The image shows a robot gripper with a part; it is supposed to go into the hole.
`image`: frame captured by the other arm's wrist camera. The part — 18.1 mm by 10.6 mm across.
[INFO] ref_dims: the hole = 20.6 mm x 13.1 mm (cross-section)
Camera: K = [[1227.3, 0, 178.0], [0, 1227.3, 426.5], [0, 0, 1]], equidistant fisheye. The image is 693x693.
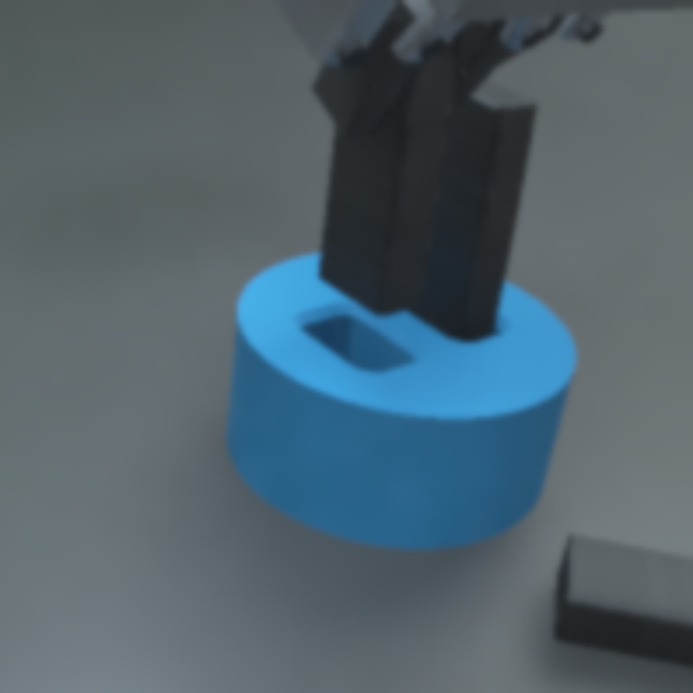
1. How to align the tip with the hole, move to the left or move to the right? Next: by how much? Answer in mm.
left, 0.5 mm

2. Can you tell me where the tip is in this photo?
(367, 291)

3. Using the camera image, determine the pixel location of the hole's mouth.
(358, 335)

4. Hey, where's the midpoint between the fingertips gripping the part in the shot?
(382, 104)

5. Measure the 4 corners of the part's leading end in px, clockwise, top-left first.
(313, 276), (357, 265), (423, 307), (379, 319)

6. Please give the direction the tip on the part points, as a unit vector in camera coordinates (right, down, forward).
[-0.05, 0.83, 0.55]

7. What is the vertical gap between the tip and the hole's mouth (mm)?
8.6 mm

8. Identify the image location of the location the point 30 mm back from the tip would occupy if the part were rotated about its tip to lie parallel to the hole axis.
(389, 132)

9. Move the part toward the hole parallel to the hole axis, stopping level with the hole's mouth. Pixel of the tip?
(361, 334)

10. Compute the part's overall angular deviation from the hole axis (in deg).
0°
